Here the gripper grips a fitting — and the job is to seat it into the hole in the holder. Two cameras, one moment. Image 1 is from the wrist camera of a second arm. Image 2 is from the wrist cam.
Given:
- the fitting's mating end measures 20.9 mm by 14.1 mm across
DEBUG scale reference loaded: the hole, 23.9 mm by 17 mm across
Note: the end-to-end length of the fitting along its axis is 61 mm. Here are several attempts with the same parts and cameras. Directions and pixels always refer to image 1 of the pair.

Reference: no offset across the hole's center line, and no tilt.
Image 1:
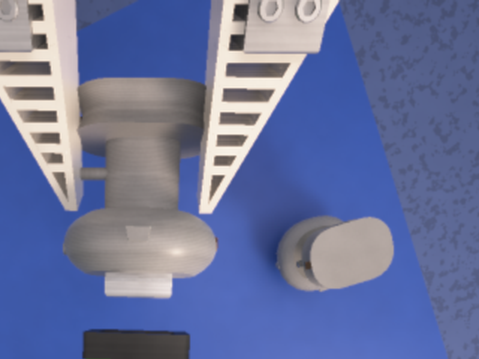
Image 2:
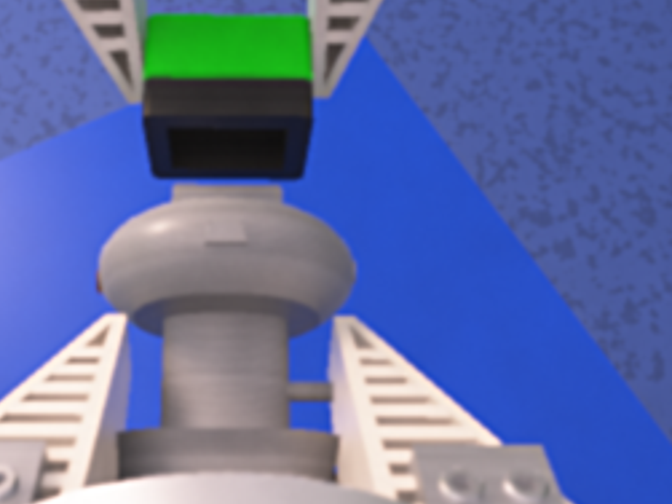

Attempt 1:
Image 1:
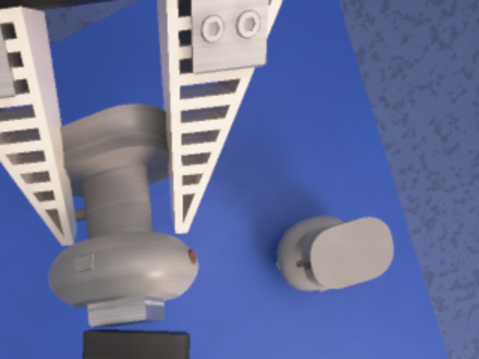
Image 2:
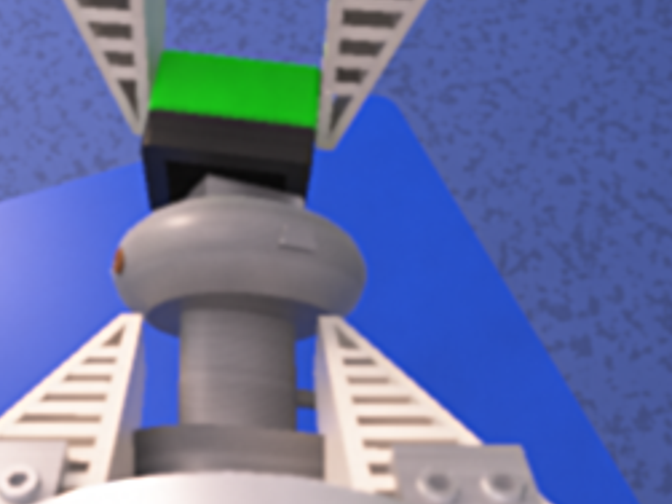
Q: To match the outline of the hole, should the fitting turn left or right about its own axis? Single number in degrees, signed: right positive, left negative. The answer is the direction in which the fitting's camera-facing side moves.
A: 25
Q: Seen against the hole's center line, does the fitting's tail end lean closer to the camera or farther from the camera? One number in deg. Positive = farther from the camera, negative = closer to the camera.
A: 5

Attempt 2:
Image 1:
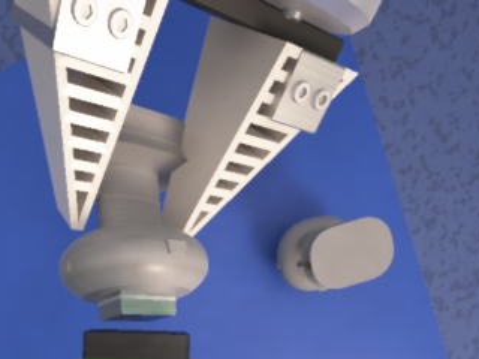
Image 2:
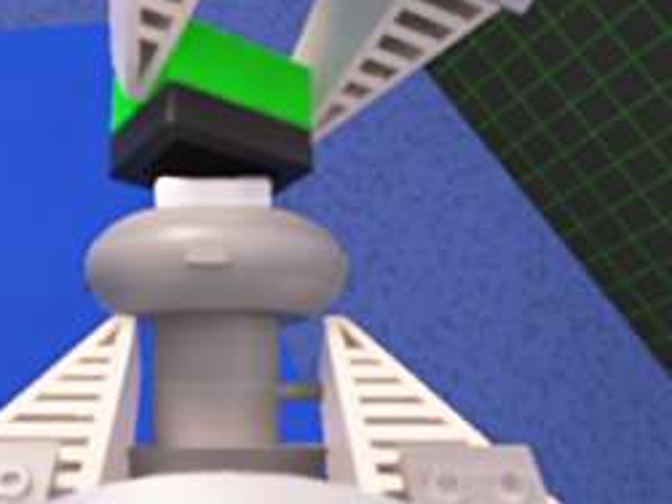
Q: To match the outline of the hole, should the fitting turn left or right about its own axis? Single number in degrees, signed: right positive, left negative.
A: -36
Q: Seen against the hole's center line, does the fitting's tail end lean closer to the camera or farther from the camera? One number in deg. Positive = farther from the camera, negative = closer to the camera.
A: 9

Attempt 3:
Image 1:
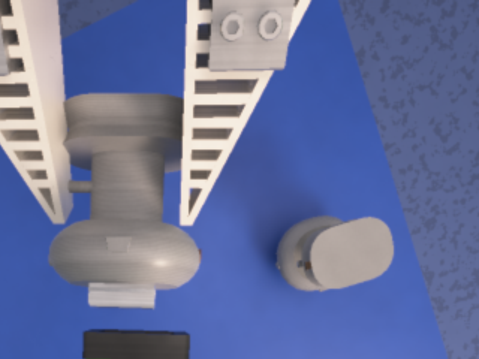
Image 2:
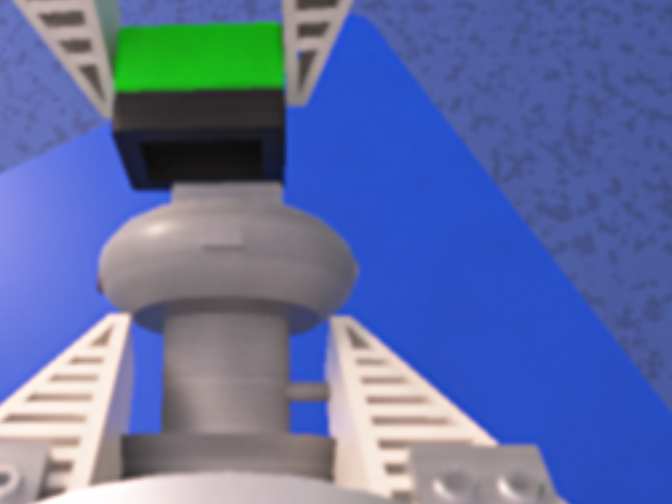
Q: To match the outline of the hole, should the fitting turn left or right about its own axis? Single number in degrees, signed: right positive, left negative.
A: 2
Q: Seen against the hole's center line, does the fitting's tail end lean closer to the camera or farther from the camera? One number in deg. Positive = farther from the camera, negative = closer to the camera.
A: 2

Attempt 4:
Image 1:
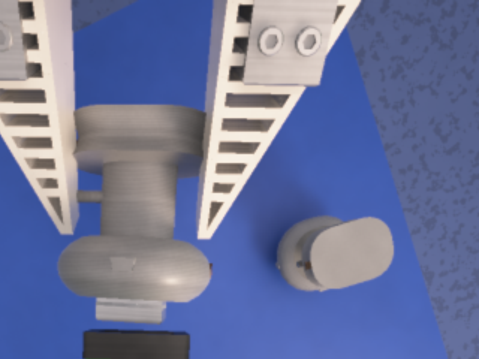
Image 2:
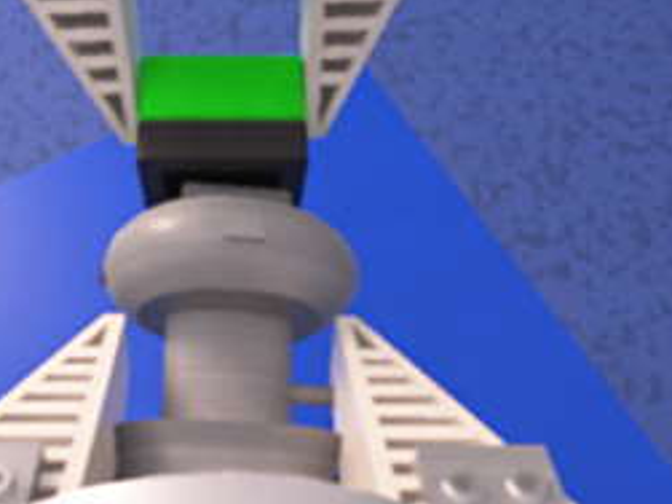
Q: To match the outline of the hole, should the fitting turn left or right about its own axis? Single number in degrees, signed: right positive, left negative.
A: 6
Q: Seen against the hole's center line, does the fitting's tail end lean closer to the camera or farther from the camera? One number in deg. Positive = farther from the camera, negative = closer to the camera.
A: -3
